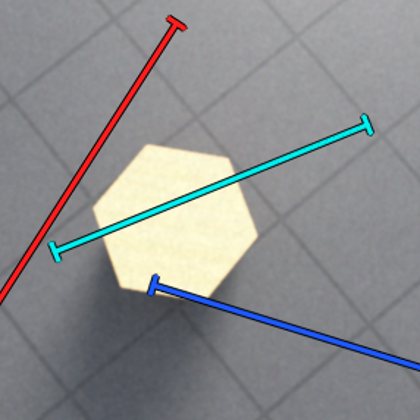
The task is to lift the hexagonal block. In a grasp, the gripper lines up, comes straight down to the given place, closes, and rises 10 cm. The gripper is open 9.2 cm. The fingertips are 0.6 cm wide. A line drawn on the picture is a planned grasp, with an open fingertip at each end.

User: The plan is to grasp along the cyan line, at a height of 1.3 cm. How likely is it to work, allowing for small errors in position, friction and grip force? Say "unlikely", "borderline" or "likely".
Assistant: likely
